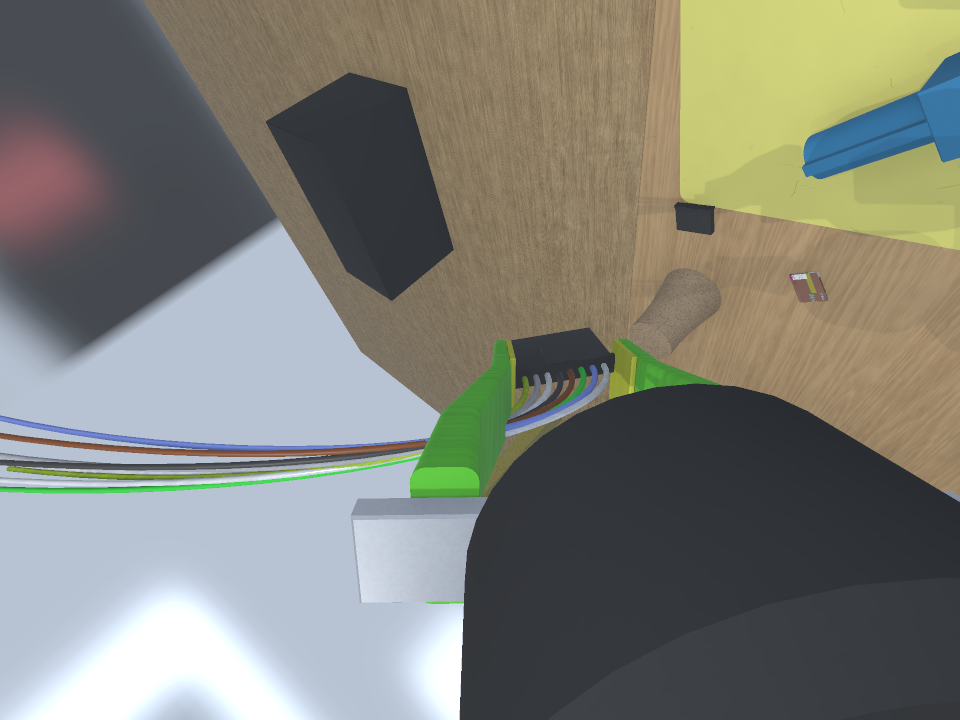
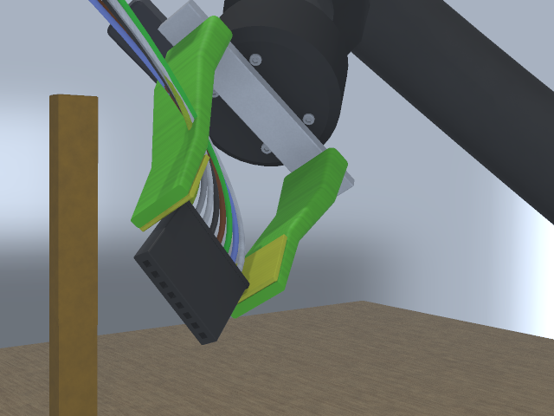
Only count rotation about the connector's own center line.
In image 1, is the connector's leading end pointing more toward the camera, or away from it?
away
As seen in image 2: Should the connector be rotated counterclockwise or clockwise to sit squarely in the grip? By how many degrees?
counterclockwise, 7°
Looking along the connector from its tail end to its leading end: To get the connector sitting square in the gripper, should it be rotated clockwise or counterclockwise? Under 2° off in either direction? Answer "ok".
clockwise
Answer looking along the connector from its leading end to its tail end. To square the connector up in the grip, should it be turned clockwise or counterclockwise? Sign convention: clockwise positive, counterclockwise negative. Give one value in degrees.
-7
